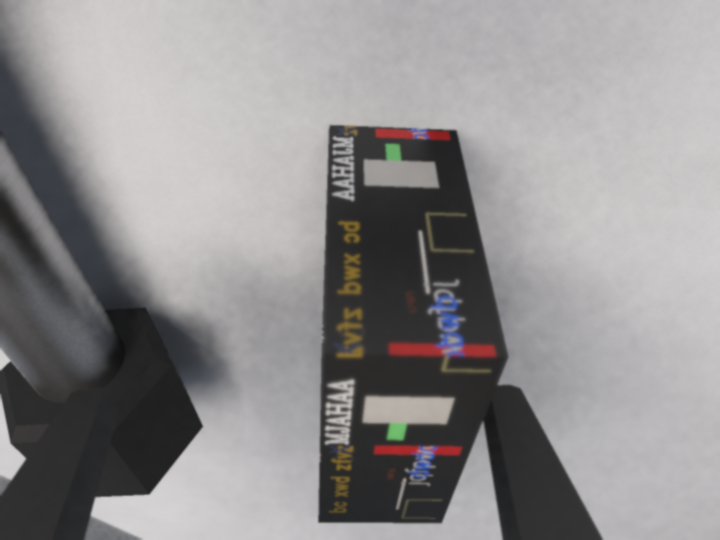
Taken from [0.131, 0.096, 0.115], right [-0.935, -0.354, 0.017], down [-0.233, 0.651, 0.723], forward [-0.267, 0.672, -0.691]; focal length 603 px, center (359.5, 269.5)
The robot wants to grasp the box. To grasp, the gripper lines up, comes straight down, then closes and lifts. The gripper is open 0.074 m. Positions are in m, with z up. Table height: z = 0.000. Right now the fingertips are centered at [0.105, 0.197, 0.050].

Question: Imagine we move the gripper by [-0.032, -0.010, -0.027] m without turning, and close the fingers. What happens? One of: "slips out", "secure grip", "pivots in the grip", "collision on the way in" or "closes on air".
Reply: secure grip

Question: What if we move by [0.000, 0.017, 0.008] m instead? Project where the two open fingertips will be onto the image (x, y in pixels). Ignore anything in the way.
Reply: [95, 473] and [449, 469]

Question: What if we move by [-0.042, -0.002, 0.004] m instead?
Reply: [317, 446] and [667, 442]

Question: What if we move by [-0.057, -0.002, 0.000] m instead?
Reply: [381, 439] and [712, 435]
